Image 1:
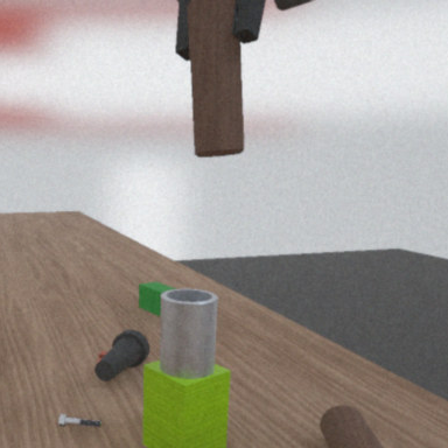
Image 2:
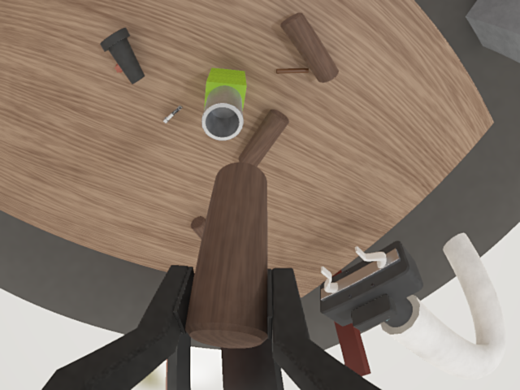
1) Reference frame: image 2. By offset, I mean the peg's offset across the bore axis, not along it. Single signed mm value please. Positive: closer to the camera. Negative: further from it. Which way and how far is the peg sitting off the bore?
5.5
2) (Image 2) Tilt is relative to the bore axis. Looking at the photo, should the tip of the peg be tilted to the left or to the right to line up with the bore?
To the left.
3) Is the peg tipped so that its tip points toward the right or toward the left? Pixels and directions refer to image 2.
Its tip points toward the right.
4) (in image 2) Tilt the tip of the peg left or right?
Left
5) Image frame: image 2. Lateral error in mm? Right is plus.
10.9 mm
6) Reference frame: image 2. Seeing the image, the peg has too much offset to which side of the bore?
The right
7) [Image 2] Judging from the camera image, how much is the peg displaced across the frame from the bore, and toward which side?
10.9 mm toward the right
